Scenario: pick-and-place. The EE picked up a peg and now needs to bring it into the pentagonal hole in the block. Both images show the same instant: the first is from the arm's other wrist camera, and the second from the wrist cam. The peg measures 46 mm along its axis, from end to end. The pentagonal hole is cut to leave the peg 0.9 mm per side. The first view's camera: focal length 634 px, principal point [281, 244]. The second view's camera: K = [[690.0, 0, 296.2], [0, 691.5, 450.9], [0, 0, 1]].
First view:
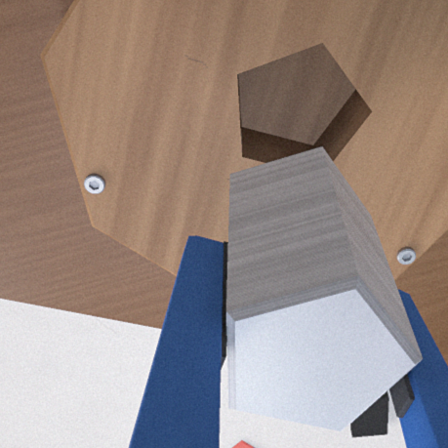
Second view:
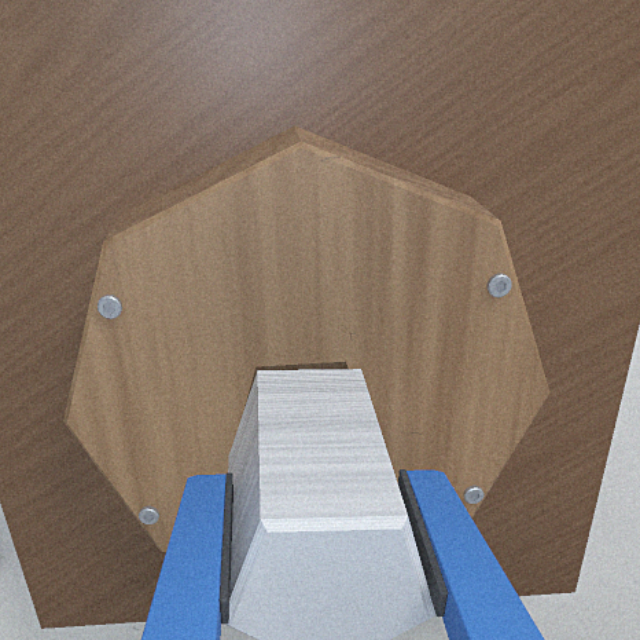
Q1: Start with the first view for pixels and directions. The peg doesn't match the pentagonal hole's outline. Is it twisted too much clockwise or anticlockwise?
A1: clockwise

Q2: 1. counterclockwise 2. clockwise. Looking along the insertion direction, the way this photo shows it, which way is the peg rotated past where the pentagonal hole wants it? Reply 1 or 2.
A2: 2

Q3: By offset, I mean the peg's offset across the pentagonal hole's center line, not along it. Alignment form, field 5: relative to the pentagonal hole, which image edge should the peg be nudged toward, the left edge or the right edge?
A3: Right edge

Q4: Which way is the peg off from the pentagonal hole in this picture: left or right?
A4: left

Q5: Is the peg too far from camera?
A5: Yes

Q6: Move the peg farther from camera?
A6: No
